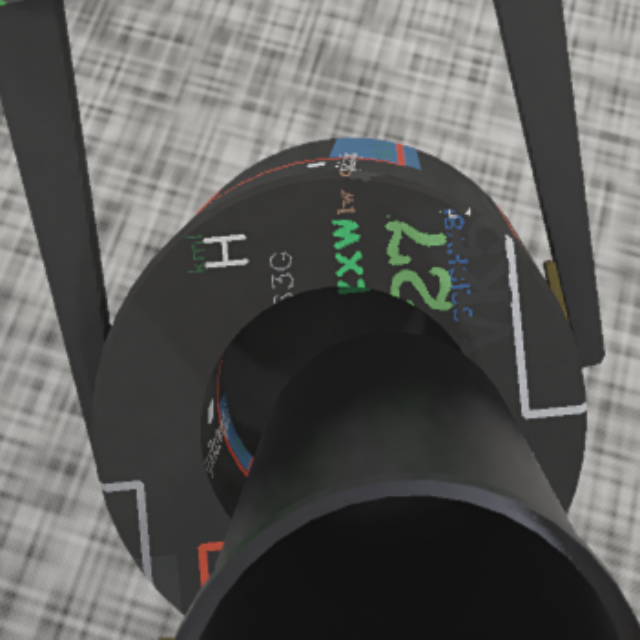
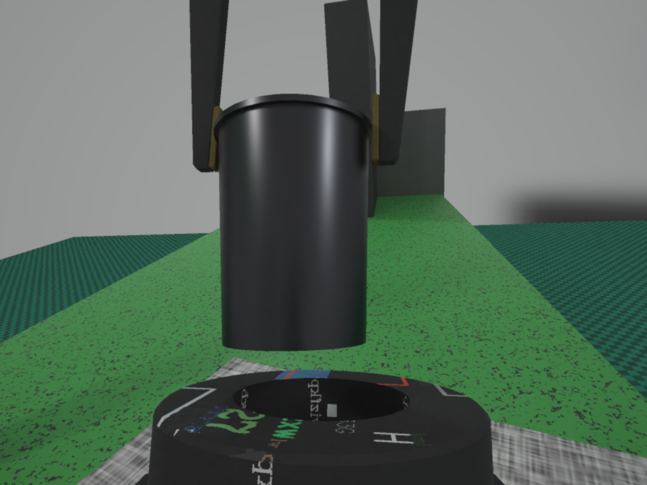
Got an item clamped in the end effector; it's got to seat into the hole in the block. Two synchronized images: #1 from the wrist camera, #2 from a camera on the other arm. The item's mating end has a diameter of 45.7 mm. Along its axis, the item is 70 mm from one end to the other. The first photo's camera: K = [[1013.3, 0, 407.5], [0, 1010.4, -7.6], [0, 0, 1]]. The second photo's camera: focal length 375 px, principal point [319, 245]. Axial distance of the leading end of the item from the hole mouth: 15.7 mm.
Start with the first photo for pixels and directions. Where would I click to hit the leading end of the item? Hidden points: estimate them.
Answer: [389, 463]
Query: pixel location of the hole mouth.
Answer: [342, 428]
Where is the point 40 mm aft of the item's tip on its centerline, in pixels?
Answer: [398, 587]
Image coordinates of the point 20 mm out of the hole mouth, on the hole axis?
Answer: [337, 475]
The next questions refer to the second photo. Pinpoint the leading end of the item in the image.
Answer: [295, 341]
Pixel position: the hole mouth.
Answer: [321, 394]
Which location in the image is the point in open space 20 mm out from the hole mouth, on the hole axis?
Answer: [322, 329]
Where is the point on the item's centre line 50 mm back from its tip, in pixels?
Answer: [294, 192]
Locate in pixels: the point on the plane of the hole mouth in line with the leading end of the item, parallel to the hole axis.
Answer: [293, 392]
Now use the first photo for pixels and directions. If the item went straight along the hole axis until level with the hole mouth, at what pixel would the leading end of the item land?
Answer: [389, 427]
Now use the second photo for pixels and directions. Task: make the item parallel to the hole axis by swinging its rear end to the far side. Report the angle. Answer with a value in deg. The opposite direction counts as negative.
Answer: 1
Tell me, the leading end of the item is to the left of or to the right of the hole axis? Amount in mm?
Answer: left, 9 mm
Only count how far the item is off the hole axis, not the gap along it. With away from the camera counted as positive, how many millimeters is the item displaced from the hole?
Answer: 2 mm
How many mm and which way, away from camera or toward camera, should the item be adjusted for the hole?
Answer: 2 mm toward the camera.
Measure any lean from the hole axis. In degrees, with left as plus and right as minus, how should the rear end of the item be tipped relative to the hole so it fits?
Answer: -2°
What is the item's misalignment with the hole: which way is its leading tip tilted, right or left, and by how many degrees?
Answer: Right, 2 degrees
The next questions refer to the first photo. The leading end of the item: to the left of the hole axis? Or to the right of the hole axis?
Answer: right
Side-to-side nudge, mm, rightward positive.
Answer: -9 mm
